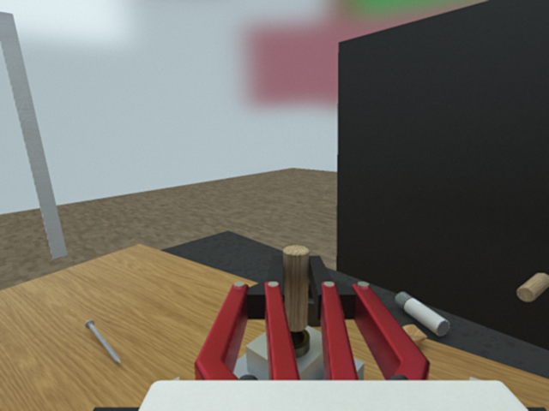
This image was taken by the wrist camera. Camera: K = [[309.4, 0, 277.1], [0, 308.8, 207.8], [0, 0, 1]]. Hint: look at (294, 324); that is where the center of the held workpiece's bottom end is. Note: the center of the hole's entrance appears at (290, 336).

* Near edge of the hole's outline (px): (290, 346)
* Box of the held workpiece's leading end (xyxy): [283, 318, 306, 331]
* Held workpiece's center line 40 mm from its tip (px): (295, 262)
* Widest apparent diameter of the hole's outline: 28 px
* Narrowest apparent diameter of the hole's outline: 18 px
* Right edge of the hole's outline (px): (304, 336)
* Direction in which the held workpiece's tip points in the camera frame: [0.00, 0.97, 0.22]
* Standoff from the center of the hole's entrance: 7.4 mm
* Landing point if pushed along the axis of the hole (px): (295, 335)
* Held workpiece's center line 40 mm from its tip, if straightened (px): (293, 263)

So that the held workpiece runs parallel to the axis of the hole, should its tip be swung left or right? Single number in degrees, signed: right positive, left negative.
2

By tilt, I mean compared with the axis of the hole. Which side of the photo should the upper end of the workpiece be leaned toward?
The left.

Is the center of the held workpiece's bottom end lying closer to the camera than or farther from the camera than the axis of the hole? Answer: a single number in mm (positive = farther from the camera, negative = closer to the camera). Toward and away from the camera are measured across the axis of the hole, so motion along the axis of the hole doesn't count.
1.0

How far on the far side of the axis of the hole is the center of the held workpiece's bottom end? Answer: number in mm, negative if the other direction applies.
1.0
